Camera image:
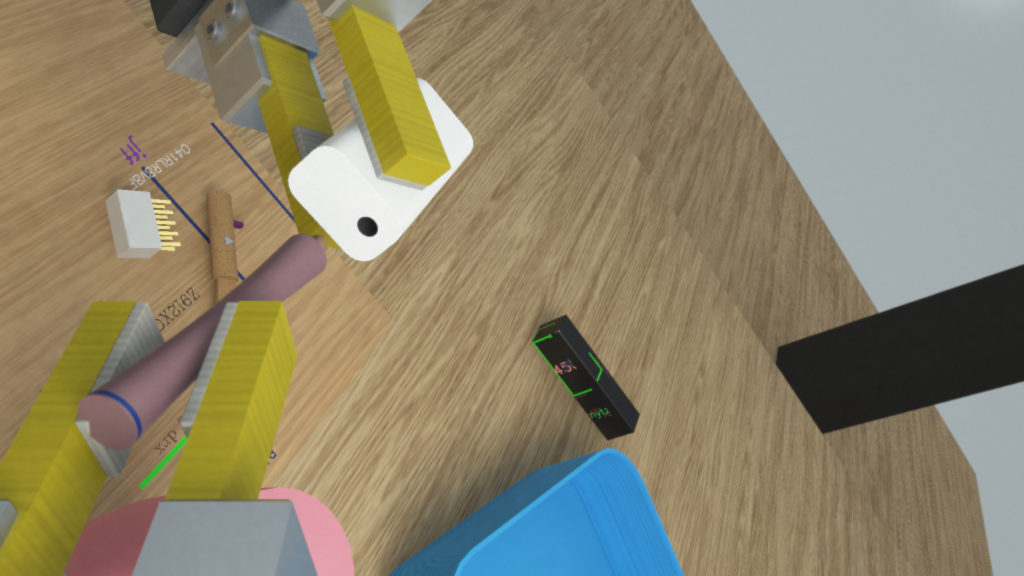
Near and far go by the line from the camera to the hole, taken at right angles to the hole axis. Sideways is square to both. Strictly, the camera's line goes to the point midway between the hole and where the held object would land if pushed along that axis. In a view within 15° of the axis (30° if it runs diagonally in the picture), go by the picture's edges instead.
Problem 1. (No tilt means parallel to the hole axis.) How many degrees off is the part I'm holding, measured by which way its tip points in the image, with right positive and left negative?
3°

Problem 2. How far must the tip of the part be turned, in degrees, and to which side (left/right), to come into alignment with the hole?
3 degrees, left

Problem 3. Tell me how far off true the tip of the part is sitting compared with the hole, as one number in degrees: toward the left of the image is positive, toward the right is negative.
-3°

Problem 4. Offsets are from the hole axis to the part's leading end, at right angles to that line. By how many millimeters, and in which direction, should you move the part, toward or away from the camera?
11.7 mm toward the camera

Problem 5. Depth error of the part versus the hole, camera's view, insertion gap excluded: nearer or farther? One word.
farther

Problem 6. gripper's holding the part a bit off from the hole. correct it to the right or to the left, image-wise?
to the right

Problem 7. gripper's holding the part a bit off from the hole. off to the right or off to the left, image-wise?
to the left

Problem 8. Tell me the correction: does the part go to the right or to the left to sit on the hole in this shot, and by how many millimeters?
To the right, 4.7 millimeters
